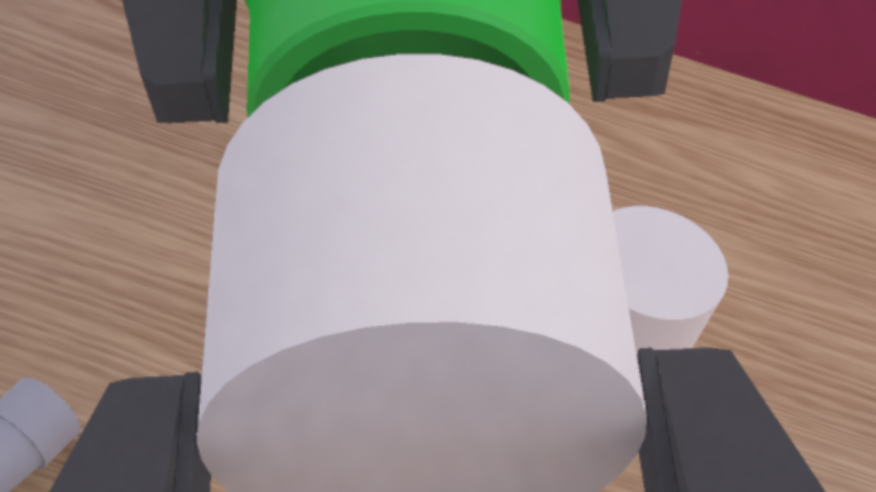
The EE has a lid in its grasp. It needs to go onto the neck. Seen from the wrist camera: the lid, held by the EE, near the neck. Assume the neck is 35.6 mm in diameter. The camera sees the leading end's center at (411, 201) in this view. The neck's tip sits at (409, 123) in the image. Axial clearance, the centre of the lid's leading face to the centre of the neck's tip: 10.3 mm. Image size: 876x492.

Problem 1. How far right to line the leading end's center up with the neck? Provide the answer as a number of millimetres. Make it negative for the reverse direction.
0
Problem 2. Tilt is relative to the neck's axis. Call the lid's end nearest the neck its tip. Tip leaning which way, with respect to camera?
Away from the camera.
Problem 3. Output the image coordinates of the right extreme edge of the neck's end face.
(563, 117)
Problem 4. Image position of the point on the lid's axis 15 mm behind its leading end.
(416, 316)
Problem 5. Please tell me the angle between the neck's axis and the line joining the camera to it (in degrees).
52.0
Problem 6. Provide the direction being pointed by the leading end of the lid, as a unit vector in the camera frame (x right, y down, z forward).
[-0.04, -0.85, 0.53]
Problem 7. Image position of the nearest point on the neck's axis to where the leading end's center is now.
(412, 201)
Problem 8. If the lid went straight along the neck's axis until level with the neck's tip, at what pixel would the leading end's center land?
(408, 123)
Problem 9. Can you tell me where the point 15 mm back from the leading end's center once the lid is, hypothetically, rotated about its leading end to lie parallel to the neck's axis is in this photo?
(416, 326)
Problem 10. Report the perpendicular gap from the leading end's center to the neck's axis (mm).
0
